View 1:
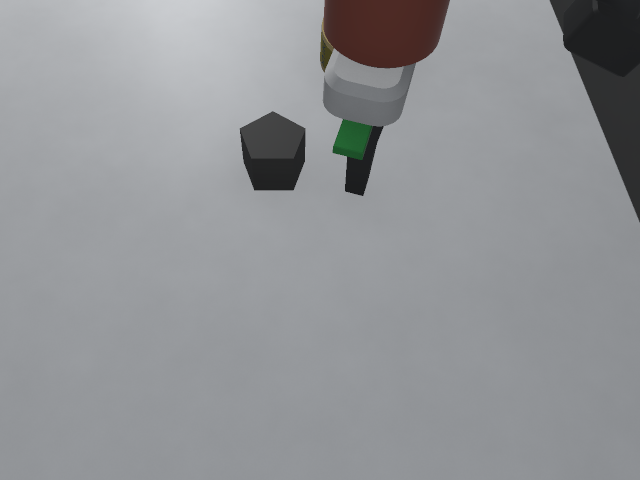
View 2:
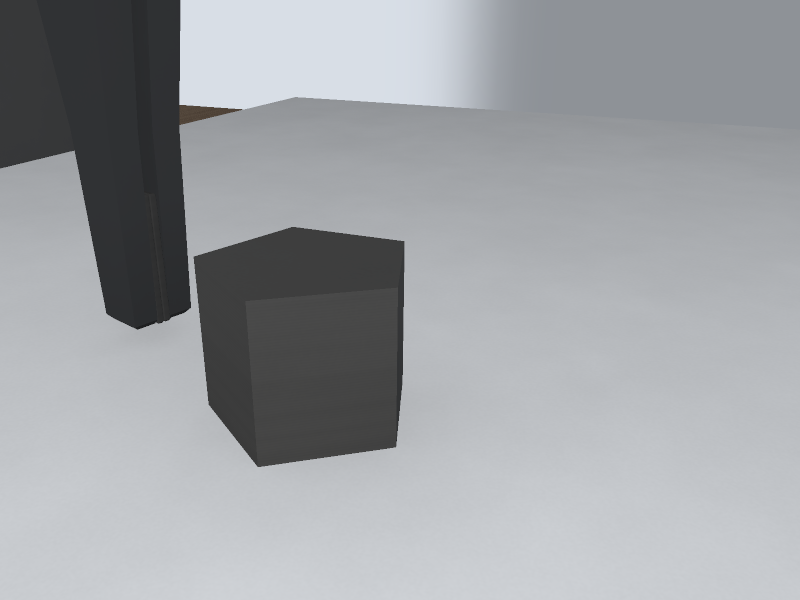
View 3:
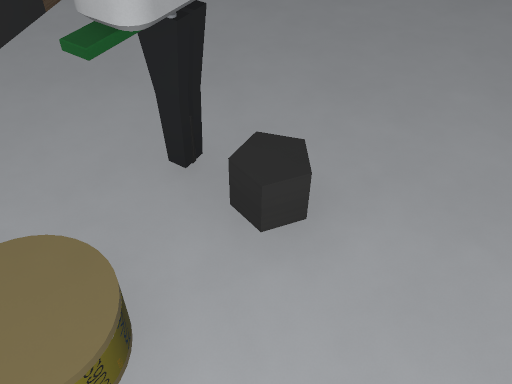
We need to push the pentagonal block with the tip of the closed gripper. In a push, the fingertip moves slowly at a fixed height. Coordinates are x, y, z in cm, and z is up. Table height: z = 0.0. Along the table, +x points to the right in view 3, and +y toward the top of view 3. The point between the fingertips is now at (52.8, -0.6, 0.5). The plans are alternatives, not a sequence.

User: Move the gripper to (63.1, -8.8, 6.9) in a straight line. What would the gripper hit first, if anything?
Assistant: The pentagonal block

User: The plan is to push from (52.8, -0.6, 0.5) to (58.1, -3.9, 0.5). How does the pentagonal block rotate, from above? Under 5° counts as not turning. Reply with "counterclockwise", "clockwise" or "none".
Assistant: none

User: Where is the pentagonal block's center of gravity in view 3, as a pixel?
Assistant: (271, 180)

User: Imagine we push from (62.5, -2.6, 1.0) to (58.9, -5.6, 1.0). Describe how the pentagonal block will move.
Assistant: It slides, and turns clockwise by about 35° (seen from above).

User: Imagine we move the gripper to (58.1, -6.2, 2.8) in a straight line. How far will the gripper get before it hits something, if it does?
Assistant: About 4.0 cm
